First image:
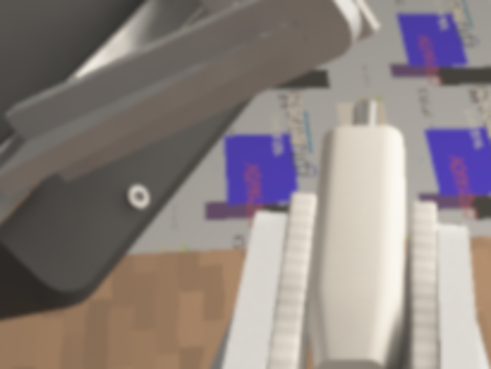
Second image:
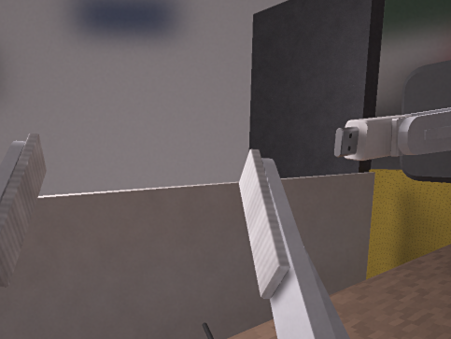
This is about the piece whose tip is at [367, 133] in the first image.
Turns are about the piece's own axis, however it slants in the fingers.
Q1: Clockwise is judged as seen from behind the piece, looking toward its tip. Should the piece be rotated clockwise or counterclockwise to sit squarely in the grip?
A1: clockwise

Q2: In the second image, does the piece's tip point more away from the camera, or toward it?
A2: toward

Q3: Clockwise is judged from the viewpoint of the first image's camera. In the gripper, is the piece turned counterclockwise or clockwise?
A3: counterclockwise
